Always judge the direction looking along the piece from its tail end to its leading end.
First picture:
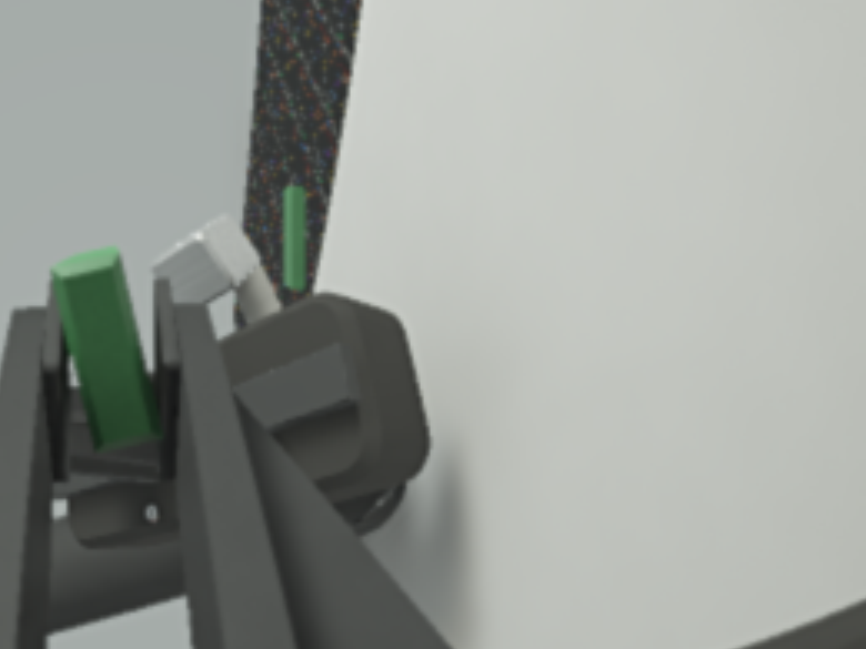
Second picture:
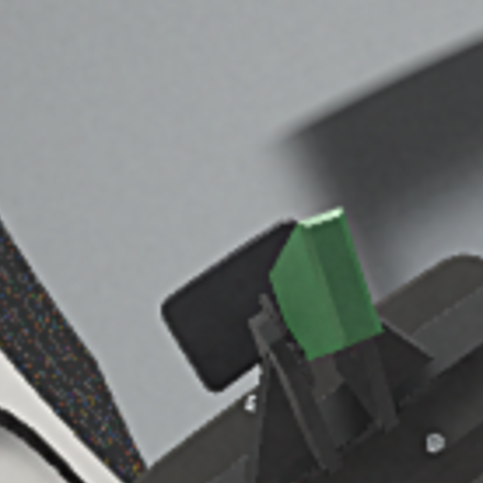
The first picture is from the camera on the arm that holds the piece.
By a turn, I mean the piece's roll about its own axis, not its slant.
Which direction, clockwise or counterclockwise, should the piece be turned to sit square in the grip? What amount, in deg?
Clockwise, 12°

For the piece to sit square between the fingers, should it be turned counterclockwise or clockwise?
Clockwise
